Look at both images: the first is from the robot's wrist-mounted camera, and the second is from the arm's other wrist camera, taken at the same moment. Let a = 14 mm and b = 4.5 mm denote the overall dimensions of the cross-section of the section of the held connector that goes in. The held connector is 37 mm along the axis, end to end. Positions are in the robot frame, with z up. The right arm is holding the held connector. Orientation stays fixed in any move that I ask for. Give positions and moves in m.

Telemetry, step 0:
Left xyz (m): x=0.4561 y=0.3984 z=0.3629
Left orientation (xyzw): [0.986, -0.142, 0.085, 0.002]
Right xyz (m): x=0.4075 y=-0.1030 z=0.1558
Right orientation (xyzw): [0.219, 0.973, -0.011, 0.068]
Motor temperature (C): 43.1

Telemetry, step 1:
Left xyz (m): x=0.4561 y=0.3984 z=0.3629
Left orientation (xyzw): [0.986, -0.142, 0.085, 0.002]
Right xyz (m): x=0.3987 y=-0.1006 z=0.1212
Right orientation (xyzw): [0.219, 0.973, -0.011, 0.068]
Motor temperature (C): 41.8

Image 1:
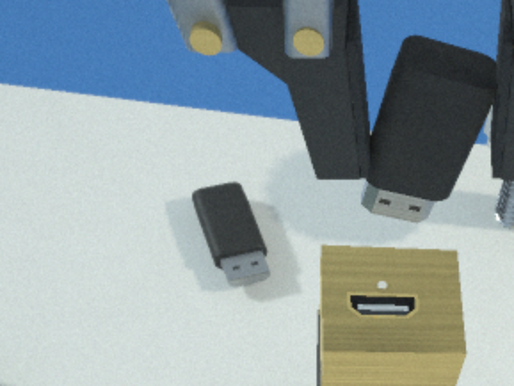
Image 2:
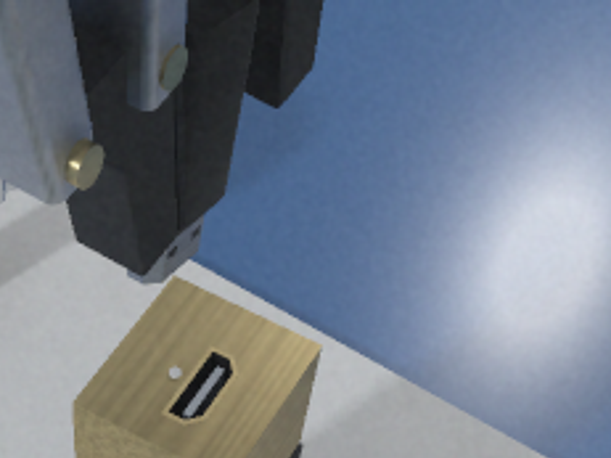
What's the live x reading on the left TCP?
0.4561
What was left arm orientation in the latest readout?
[0.986, -0.142, 0.085, 0.002]
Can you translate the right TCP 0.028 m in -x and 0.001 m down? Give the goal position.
x=0.3707 y=-0.1006 z=0.1202
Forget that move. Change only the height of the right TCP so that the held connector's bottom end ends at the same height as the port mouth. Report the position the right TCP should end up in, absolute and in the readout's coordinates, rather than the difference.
x=0.3987 y=-0.1006 z=0.0997
